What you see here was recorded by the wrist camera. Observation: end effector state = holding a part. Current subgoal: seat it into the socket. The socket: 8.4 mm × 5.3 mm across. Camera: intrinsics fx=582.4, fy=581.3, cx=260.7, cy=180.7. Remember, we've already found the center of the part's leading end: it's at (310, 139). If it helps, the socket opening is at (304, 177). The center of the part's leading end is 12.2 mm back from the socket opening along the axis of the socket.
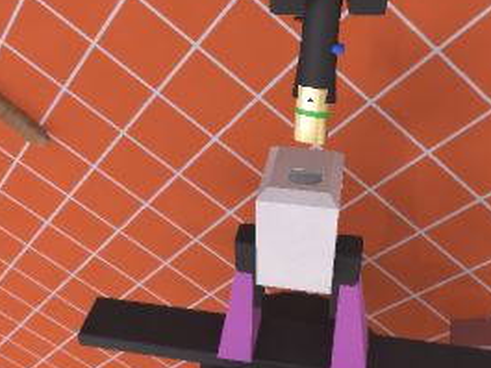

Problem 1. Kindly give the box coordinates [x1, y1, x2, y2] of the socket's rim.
[286, 169, 322, 184]
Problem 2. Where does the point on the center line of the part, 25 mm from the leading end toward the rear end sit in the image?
(320, 24)
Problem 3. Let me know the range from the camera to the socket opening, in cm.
13.7 cm
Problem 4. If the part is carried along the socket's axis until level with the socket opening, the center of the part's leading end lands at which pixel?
(307, 183)
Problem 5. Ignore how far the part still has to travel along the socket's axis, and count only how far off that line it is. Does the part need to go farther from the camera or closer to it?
Farther from the camera, by 2.4 mm.
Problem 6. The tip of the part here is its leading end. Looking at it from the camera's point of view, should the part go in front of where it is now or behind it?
behind
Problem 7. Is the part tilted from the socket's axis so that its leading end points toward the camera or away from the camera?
toward
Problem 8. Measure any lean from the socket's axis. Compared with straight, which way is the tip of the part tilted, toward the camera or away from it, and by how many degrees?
Toward the camera, 9°
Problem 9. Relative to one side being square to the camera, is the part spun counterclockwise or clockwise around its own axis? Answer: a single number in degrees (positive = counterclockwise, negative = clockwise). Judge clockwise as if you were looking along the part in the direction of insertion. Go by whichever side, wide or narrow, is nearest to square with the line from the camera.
-16
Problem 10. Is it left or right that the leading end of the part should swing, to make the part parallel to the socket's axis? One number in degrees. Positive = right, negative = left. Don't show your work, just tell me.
+2
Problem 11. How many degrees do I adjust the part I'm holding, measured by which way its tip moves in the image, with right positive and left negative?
2°
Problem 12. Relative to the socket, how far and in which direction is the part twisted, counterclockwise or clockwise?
It's twisted 12° clockwise.
